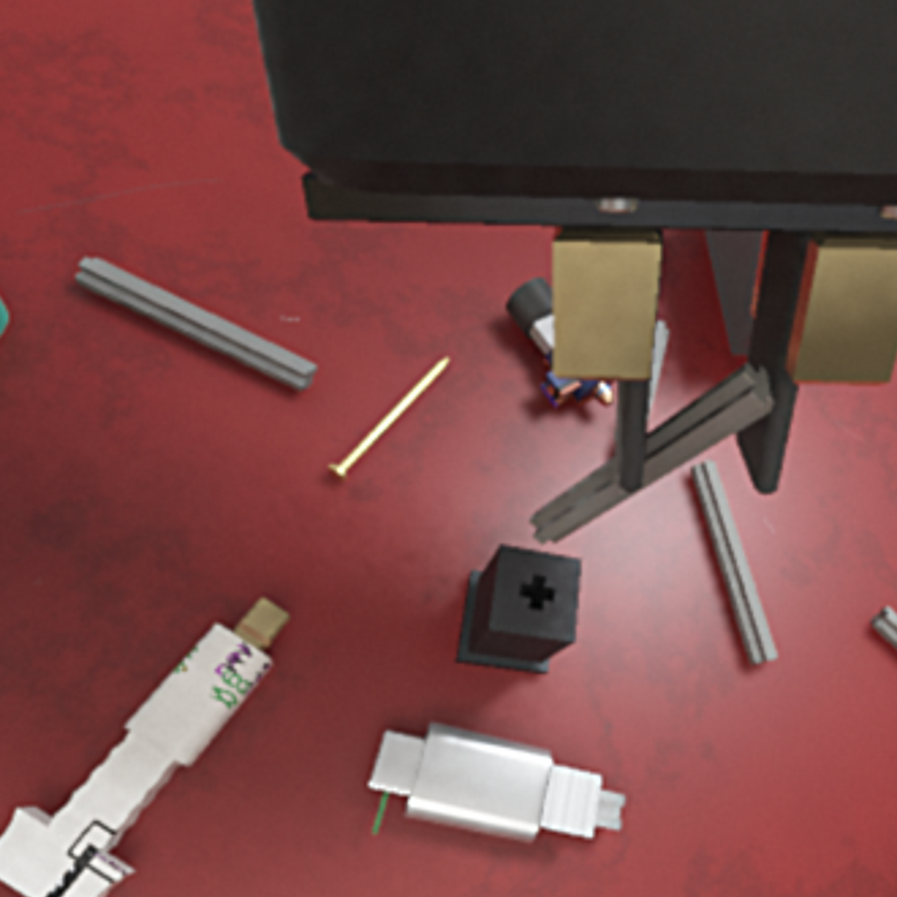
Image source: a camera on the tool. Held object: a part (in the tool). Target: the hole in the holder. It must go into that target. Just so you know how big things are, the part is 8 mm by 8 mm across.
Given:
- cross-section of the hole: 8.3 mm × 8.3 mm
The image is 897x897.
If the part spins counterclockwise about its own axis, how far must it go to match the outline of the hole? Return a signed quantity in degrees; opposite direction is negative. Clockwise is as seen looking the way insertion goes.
+24
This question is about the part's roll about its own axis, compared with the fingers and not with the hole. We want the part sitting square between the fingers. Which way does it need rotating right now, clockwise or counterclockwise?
It needs rotating counterclockwise, by 26°.
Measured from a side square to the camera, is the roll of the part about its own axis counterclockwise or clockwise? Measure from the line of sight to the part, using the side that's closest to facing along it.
counterclockwise
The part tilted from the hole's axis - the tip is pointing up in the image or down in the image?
down
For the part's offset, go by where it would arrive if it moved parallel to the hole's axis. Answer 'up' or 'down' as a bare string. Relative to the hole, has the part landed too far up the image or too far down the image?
up
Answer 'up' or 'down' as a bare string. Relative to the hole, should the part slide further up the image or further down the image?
down
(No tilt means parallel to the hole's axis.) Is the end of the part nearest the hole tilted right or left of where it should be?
left
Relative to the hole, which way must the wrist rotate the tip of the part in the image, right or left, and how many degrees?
Right, 18 degrees
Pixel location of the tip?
[544, 528]
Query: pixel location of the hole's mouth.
[537, 592]
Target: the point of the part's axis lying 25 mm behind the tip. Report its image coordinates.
[612, 483]
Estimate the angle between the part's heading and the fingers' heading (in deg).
43
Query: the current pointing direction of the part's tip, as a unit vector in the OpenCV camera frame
[-0.58, 0.41, 0.70]
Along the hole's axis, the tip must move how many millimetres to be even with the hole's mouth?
9.6 mm
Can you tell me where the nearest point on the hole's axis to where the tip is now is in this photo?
[548, 581]
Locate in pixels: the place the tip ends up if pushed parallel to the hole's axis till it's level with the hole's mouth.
[533, 542]
